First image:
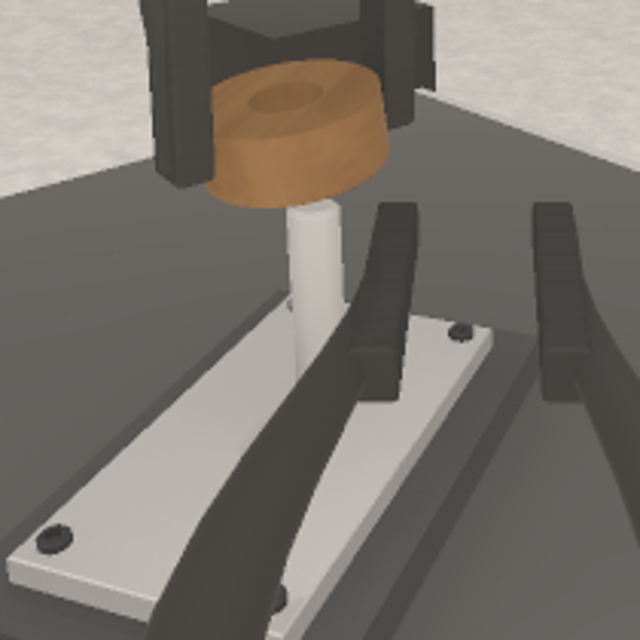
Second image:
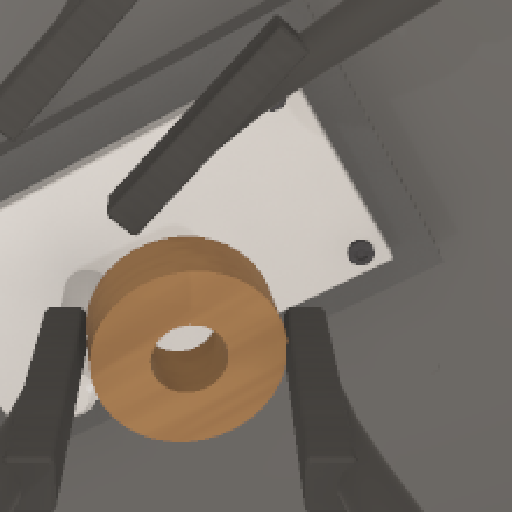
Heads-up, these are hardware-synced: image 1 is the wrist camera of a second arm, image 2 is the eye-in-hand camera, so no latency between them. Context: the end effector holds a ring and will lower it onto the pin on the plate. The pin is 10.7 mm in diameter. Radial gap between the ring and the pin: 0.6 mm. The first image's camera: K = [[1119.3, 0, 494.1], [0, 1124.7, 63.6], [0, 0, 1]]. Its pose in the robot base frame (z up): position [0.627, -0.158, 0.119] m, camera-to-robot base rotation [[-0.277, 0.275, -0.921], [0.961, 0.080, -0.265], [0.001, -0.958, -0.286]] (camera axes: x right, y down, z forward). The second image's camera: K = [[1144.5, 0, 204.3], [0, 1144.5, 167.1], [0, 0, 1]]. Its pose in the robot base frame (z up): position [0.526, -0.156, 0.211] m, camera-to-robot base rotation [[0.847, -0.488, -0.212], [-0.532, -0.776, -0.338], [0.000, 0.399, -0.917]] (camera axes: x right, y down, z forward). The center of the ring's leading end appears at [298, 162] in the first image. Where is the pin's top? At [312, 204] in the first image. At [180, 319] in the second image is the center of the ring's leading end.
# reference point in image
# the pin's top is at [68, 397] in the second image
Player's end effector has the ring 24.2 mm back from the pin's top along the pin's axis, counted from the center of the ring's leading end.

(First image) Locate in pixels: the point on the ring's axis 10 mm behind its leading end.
[287, 106]
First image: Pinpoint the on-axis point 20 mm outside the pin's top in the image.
[308, 110]
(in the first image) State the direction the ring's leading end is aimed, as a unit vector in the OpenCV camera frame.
[0.10, 0.92, 0.38]
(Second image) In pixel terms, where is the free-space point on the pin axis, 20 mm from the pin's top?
[55, 463]
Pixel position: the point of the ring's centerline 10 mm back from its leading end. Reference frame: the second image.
[188, 353]
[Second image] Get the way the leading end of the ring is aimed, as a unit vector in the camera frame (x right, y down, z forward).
[-0.14, -0.39, 0.91]
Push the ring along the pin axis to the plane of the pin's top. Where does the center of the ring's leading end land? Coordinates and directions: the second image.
[182, 249]
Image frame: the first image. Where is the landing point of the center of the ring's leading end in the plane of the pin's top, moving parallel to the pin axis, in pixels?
[305, 296]
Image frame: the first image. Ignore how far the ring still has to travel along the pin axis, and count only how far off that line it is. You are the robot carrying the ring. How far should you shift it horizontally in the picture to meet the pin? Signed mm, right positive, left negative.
+2.3 mm
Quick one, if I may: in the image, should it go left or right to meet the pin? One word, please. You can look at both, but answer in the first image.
right
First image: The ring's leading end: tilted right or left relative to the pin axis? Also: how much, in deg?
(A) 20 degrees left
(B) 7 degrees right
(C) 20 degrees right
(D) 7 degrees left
B
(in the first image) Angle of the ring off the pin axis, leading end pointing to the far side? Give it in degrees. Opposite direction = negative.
5
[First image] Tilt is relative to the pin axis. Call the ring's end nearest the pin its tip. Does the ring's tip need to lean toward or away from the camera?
It needs to lean toward the camera.
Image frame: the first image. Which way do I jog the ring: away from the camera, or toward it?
away
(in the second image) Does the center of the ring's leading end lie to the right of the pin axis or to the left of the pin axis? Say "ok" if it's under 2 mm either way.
Right
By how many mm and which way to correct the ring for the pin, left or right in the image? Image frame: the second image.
17.7 mm left
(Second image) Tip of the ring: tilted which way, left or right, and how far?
8° to the left
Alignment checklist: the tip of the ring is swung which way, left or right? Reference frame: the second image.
left
